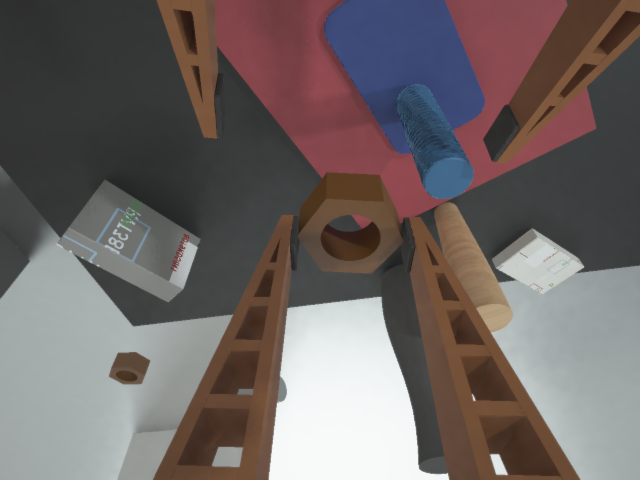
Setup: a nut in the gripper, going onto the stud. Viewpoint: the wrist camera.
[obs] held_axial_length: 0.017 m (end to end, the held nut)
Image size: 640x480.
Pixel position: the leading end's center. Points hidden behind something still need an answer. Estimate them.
(349, 210)
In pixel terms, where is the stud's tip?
(448, 179)
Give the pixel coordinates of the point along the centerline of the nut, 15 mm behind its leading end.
(350, 235)
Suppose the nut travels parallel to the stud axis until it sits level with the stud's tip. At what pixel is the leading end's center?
(347, 191)
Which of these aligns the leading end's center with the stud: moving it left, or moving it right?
Right
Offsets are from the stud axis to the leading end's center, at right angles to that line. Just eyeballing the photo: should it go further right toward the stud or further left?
It should go further right.
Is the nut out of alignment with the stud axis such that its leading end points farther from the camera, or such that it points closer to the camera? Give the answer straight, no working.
Farther
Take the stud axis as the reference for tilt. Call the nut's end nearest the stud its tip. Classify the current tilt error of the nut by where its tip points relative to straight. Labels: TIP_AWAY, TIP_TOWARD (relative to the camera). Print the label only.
TIP_AWAY
